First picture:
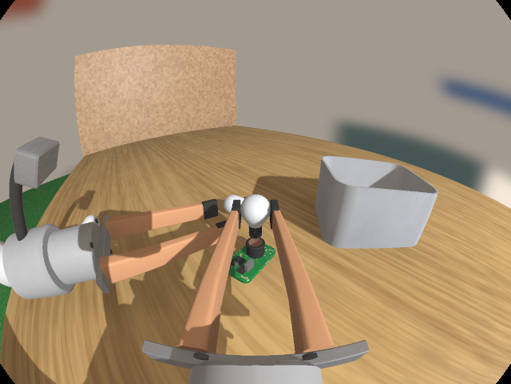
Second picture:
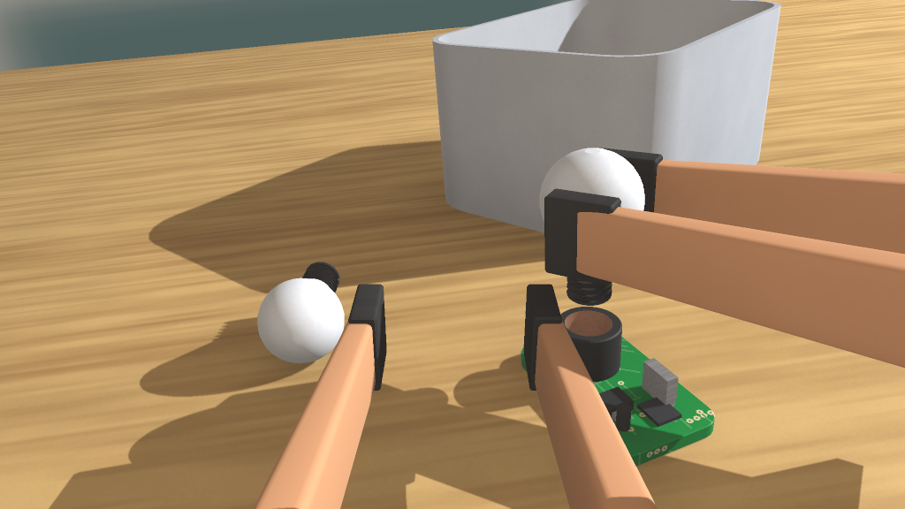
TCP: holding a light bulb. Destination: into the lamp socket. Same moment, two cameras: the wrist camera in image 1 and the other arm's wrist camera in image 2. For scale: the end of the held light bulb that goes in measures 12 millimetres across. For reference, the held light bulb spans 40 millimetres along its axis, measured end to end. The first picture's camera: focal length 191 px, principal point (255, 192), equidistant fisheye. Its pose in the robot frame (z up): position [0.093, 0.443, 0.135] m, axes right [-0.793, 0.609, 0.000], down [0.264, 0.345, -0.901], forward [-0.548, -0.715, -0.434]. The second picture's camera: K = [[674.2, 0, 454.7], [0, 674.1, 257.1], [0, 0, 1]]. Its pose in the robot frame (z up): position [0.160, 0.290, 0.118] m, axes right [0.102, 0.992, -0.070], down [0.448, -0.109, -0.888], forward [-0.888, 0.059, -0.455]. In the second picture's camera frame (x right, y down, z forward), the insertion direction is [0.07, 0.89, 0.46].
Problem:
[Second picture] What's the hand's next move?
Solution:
It's lined up and straight, so slide it straight in.
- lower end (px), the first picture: (255, 234)
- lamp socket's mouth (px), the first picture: (255, 242)
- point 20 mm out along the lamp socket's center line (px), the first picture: (255, 224)
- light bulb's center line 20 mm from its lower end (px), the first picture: (255, 216)
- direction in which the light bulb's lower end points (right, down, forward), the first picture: [0.00, 0.90, 0.43]
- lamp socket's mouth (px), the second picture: (588, 323)
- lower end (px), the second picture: (589, 294)
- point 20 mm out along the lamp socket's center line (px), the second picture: (589, 257)
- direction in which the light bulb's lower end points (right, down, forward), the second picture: [0.07, 0.89, 0.46]
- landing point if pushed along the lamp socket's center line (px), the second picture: (588, 323)
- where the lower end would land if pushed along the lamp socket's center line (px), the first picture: (255, 242)
